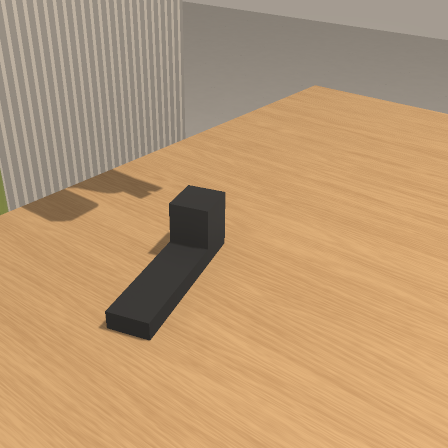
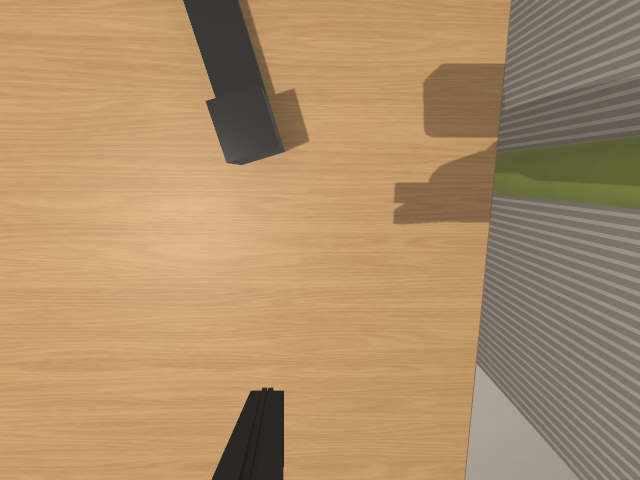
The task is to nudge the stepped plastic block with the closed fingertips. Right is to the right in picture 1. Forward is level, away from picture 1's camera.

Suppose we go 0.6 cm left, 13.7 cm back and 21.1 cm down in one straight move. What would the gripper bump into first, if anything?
The table
